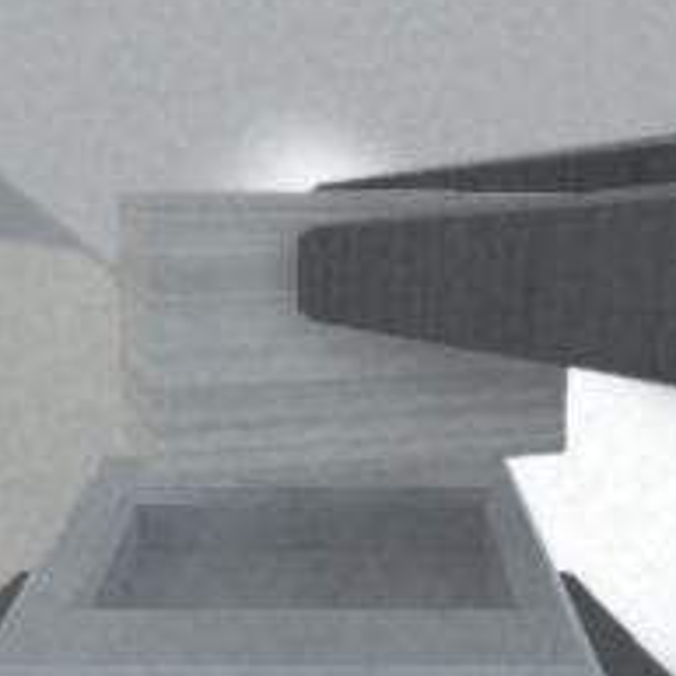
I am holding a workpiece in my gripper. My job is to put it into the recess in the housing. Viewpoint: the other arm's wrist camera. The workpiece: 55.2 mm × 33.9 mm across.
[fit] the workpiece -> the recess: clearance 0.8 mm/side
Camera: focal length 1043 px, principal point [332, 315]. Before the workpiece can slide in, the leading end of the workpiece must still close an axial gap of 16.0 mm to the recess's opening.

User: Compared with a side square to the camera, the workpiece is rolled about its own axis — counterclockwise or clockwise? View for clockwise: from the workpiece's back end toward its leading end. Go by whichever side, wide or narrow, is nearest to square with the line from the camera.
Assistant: counterclockwise
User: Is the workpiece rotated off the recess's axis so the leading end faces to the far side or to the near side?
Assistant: near side
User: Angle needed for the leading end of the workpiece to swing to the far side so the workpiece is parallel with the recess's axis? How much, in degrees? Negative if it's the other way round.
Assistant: +6.8
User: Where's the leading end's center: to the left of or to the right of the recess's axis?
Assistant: right
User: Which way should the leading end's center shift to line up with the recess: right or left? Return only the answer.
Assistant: left
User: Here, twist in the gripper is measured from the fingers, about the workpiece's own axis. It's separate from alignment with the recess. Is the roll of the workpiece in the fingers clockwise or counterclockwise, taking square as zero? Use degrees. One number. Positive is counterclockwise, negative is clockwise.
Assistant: +17.9
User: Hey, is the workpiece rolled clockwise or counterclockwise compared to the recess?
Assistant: counterclockwise
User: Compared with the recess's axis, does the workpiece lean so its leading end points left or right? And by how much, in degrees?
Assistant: left, 0.3°
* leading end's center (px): [332, 440]
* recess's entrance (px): [307, 540]
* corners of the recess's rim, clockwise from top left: [135, 492], [483, 492], [522, 601], [85, 601]
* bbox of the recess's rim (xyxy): [85, 492, 522, 601]
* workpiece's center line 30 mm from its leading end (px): [333, 228]
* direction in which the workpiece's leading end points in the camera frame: [0.00, 0.99, 0.12]
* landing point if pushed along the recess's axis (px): [332, 544]
